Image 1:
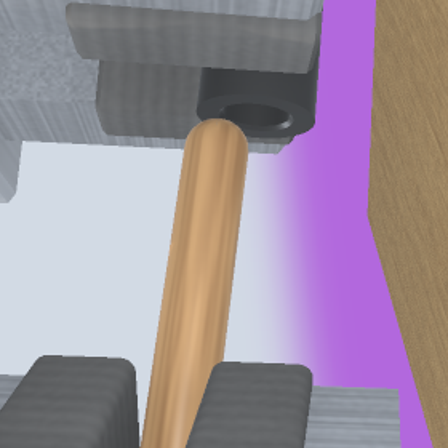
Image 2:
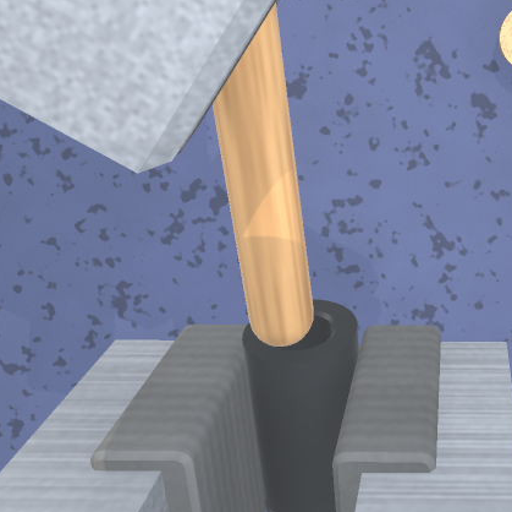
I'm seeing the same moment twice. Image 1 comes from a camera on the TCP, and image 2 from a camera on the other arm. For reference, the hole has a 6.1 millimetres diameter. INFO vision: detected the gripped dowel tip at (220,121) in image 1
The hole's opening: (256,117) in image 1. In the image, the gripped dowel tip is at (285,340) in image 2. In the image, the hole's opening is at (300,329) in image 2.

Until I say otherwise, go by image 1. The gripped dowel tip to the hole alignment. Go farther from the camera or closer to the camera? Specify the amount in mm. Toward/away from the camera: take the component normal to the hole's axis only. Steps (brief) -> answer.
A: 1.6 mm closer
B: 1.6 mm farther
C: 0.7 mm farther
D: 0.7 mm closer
Image 1: leading end at (220,121), hole at (256,117)
Image 2: leading end at (285,340), hole at (300,329)
Let g be the gap along the axis, d the offset away from image 1's camera, and s the offset to the right in image 1
s ≈ -3.2 mm
In image 1 it looks 0.6 mm out along the axis: 0.93 g + 0.36 d + 0.01 s = 0.6
In image 2 it looks -1.5 mm across the axis (right is positive): 0.96 d + 0.26 s = -1.5
Solving: g = 0.9 mm, d = -0.7 mm
So: C
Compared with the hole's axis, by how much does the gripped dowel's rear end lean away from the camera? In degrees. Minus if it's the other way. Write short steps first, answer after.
If it were straight, the gripped dowel would be seen about 69° from end-on
It's seen about 68° from end-on
Its rear end leans 69 - 68 = 1° closer to the camera, so its leading end points farther from the camera
So: -1
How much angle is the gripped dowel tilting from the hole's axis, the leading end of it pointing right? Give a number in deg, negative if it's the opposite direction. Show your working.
Leading end at (220,121)
20 mm back along its center line: (190,342)
If it were straight, that would be at (197,343)
The difference has a component of 6.3 px left
At about 12.17 px/mm, that's 6.3 / 12.17 = 0.5 mm
Its rear end leans asin(0.5 / 20) = 1° that way, so its leading end points right
So: 1
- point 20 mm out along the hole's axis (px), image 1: (235,336)
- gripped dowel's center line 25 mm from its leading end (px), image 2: (246,70)
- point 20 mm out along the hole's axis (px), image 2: (280,130)
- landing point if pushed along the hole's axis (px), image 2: (286,348)
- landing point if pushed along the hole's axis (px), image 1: (221,111)
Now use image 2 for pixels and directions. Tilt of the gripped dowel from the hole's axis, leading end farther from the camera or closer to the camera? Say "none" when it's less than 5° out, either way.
none
